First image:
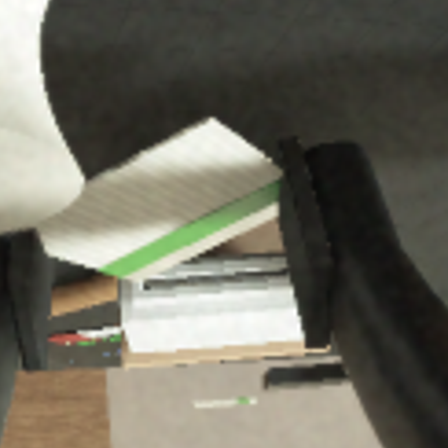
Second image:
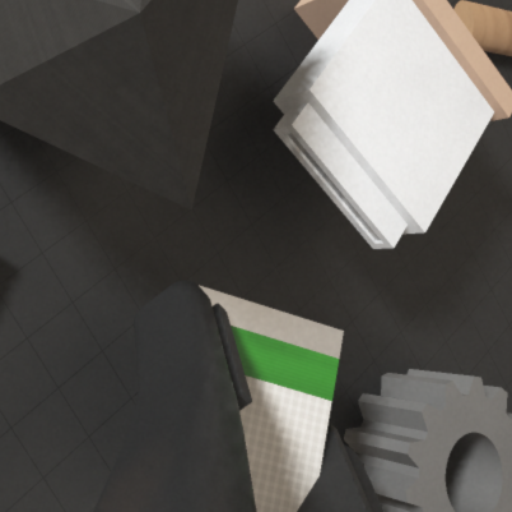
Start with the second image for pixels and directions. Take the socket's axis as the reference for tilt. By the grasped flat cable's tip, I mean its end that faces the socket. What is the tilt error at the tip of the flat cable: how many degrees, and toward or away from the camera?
12° toward the camera
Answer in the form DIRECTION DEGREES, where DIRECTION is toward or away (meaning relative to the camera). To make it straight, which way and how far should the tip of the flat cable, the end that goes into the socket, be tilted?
away 12
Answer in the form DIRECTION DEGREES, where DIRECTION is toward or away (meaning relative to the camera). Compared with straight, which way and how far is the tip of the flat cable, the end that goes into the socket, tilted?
toward 12
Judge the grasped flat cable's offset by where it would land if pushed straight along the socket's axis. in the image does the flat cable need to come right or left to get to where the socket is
left
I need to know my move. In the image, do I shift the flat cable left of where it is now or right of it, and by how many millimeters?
Left of it, 1.7 mm
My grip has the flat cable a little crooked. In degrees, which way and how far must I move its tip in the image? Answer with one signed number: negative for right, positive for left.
-21°
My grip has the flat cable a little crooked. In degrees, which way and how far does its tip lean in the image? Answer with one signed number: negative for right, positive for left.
21°
